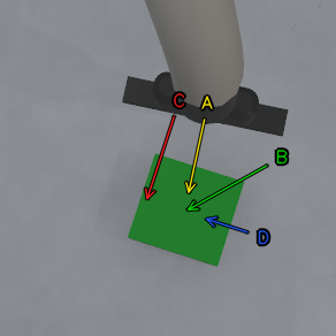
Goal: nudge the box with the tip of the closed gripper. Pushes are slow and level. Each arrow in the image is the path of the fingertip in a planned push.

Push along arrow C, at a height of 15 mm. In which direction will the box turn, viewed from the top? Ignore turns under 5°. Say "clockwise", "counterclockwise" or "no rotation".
counterclockwise
